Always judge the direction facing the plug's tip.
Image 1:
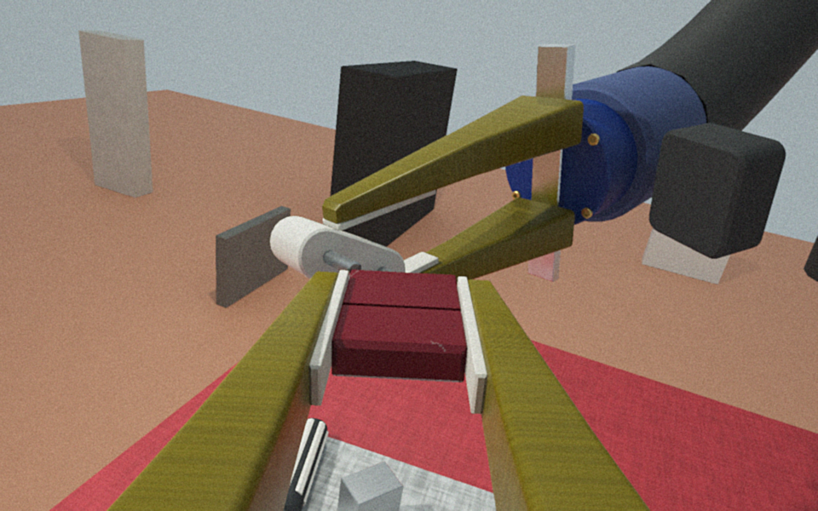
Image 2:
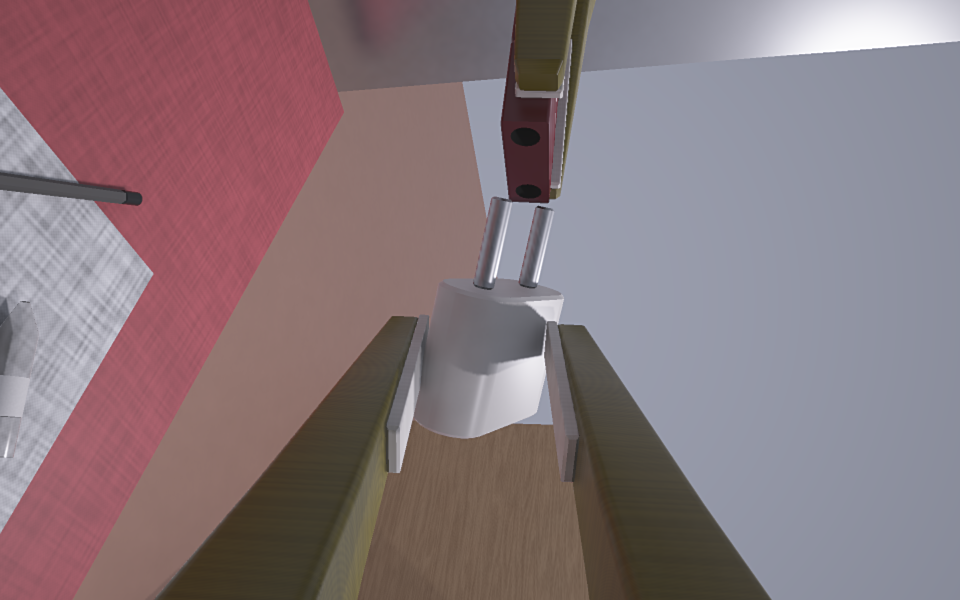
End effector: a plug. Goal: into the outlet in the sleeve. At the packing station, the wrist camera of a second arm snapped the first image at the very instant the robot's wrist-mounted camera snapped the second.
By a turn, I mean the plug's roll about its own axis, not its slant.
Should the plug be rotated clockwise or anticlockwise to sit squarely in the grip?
anticlockwise
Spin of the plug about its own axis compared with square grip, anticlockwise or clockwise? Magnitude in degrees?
clockwise, 32°
